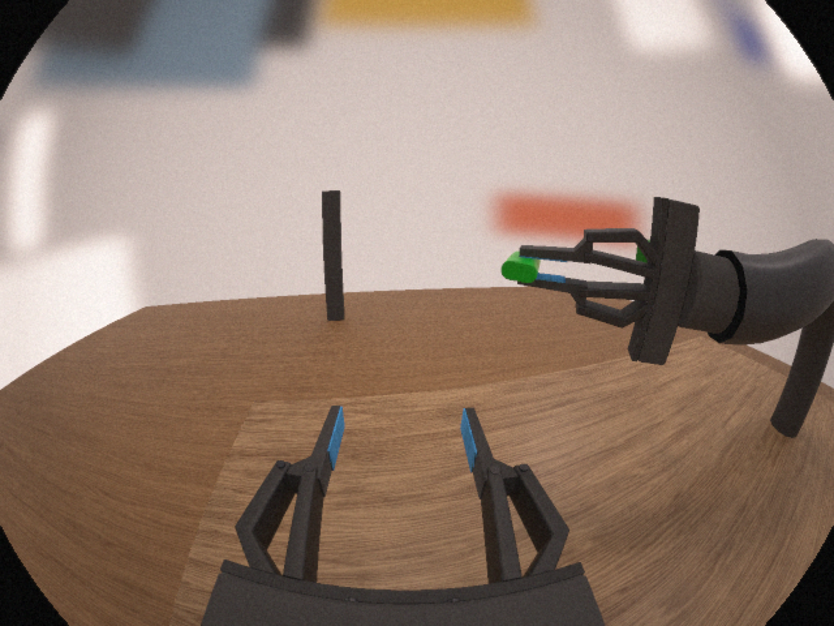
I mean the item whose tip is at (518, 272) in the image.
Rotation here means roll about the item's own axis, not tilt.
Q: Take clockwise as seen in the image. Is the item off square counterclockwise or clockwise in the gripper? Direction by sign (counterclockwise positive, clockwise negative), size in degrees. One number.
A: -3
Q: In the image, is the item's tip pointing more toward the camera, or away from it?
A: toward
